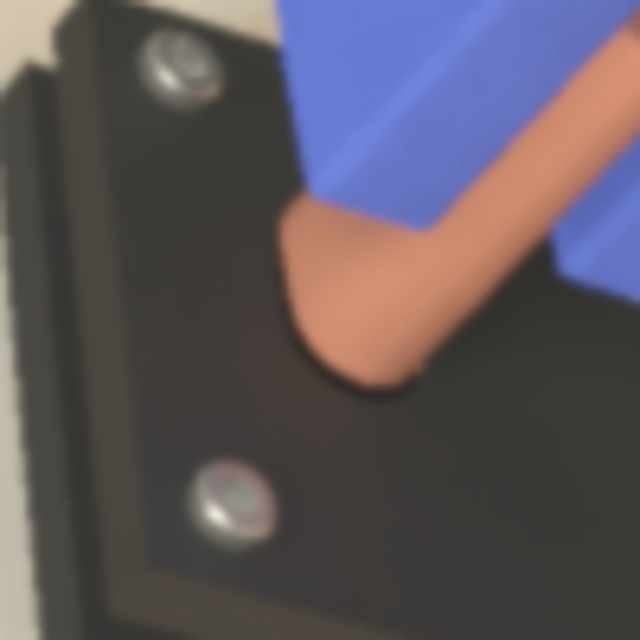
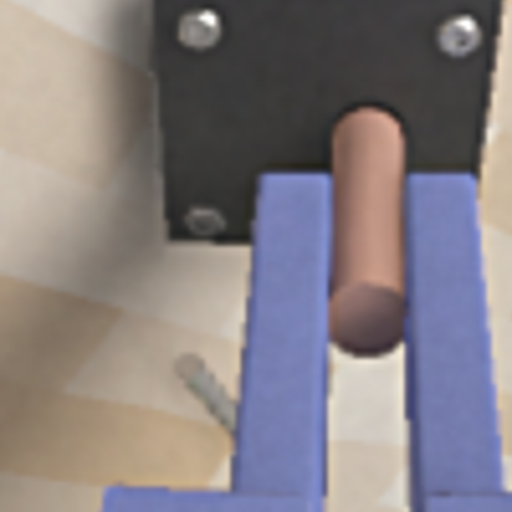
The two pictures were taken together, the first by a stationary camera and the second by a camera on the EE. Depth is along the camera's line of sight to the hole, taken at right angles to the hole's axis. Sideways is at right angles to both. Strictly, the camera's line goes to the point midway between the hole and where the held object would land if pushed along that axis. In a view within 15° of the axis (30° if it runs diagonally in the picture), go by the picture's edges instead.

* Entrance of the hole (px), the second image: [367, 143]
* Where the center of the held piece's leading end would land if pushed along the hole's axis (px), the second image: [367, 147]

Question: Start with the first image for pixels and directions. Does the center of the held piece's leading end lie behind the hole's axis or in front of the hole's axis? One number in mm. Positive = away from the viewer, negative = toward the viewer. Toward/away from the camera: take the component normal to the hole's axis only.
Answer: 0.6
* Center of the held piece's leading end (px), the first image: [349, 292]
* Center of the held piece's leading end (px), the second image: [367, 149]
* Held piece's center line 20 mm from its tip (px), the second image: [367, 255]
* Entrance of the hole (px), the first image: [347, 305]
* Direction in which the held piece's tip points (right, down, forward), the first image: [-0.58, 0.67, 0.47]

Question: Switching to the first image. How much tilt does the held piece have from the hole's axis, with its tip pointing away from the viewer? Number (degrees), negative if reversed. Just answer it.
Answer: -2
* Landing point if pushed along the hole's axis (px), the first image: [345, 295]
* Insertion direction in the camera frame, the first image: [-0.54, 0.69, 0.49]
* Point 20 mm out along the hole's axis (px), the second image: [374, 249]

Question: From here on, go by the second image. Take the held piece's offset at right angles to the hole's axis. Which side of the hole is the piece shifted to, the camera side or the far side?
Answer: The far side, 0.7 mm.

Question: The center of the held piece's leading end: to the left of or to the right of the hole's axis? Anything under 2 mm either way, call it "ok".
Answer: ok
